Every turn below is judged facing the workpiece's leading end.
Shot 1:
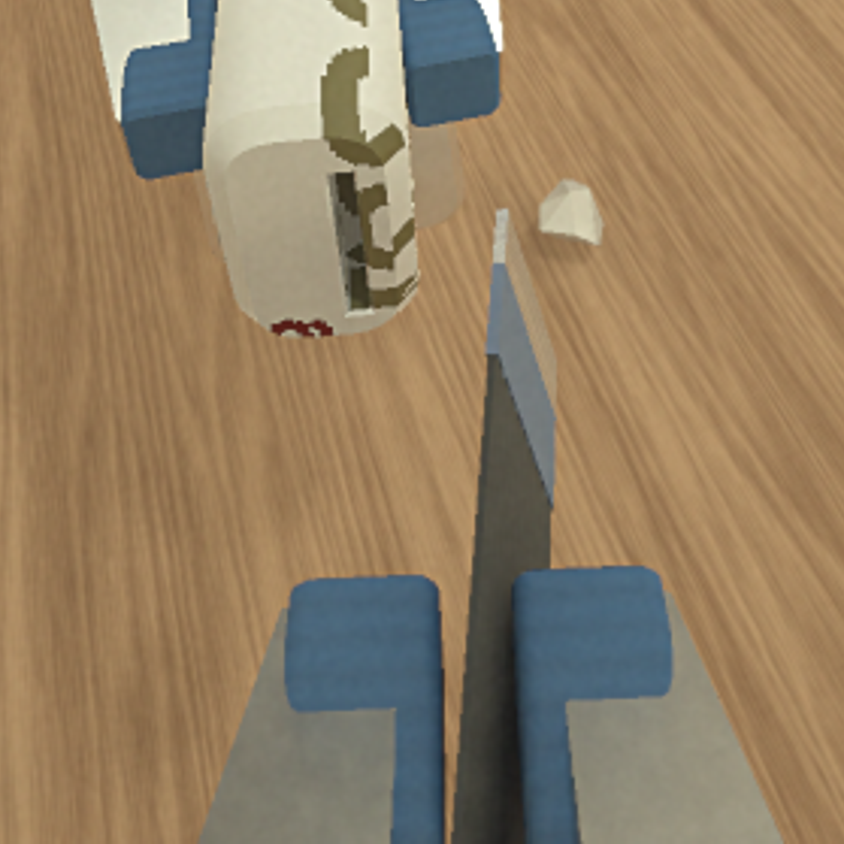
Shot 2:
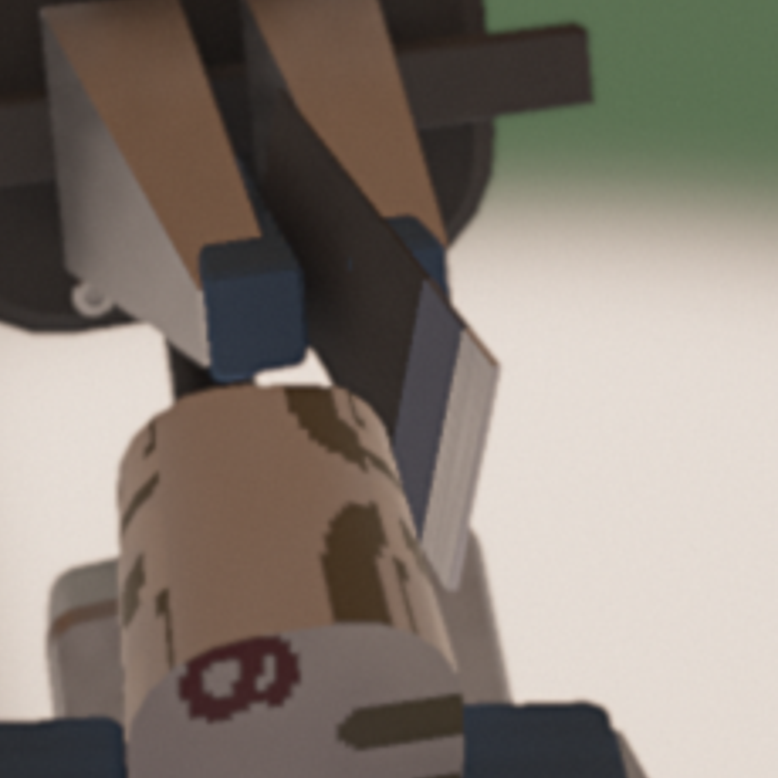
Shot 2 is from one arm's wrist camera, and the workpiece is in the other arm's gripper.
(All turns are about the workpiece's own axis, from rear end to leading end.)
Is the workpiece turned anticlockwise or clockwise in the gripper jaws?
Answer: Clockwise
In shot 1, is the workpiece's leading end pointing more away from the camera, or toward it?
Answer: Away
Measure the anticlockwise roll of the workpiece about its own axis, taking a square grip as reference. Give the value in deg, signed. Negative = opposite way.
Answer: -12
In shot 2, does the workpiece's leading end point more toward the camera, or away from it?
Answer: Toward
